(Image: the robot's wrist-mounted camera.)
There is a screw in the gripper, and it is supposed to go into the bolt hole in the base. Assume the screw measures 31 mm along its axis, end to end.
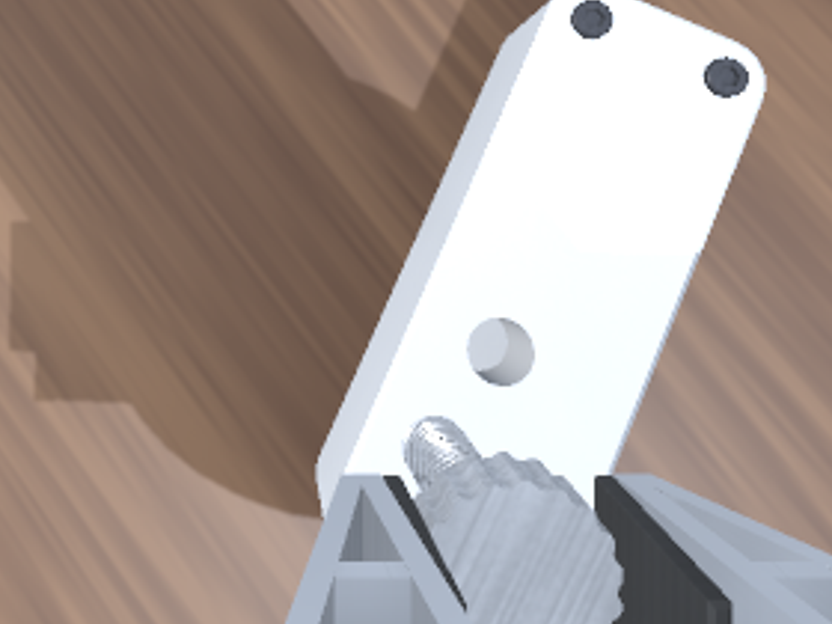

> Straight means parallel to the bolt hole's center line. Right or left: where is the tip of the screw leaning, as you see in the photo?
left
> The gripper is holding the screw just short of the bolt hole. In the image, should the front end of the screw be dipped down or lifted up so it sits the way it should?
down
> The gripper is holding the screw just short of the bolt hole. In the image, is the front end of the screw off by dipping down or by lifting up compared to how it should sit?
up
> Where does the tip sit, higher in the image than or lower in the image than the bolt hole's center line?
lower
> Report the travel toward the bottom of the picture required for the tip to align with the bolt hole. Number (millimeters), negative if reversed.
-10.2
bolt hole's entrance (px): (500, 351)
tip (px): (434, 447)
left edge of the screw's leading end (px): (402, 447)
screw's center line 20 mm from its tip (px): (485, 529)
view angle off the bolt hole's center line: 11.8 deg
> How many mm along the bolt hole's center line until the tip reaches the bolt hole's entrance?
Unclear from nearly end-on: probably 0 to 15 mm. A look from the side would settle it.
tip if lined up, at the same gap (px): (514, 358)
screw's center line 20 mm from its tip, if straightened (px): (462, 483)
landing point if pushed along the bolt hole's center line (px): (425, 435)
